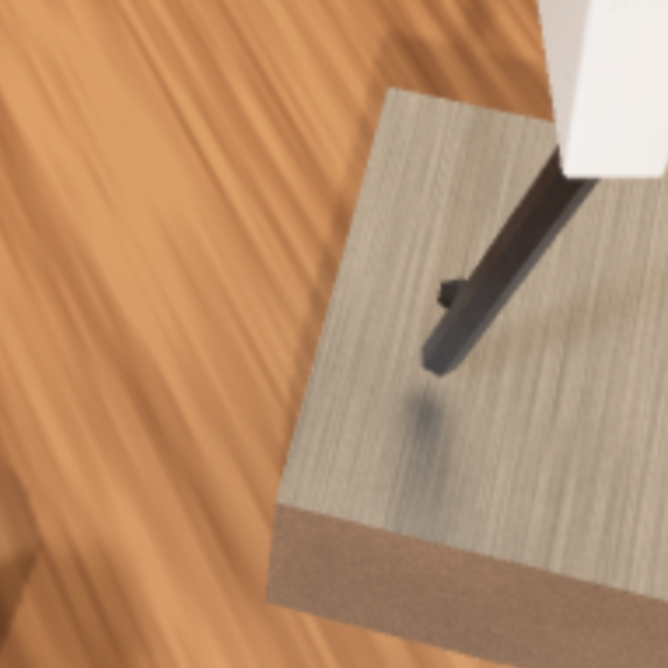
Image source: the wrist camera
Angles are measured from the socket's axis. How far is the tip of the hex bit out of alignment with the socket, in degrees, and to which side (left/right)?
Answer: 8 degrees, left
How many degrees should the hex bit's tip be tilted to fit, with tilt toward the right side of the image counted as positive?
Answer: 8°
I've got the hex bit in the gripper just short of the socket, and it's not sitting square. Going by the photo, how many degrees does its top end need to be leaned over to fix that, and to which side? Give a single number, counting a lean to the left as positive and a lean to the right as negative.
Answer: 8°
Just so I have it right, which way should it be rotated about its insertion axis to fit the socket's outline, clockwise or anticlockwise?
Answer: Clockwise
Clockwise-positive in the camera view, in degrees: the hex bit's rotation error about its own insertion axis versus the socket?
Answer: -16°
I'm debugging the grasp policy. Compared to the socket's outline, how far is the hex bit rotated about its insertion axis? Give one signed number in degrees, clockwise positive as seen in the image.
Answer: -16°
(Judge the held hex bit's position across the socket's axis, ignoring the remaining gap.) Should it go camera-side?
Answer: No.
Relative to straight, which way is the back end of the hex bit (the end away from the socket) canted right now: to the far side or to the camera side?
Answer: Camera side
